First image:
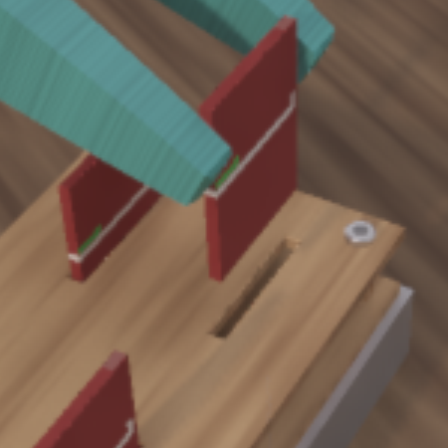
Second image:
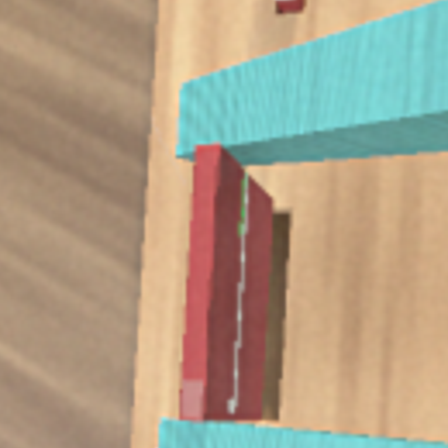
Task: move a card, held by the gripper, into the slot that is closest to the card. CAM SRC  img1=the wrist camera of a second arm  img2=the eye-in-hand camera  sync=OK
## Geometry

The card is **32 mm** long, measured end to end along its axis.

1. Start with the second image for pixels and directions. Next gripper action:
It's lined up and straight, so guide it straight in.

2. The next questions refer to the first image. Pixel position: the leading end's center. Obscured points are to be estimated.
(254, 232)

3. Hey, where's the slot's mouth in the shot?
(255, 285)

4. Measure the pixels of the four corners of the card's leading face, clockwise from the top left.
(286, 184), (297, 188), (221, 283), (209, 278)

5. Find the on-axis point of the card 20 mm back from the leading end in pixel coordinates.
(251, 129)

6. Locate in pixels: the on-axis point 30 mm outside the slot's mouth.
(251, 137)

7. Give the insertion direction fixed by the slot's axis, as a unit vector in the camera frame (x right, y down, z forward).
[0.04, 0.72, 0.70]

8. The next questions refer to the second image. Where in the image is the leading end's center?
(257, 310)

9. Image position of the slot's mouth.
(272, 315)

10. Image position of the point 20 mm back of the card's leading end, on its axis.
(224, 293)

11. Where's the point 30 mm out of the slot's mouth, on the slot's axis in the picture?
(225, 292)

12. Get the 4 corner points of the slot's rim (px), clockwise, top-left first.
(266, 210), (291, 210), (278, 422), (253, 420)

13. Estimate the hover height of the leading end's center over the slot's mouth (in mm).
11.2 mm

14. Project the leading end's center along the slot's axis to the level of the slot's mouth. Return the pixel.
(272, 317)

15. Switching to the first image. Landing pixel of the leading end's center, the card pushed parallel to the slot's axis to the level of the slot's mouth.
(256, 284)
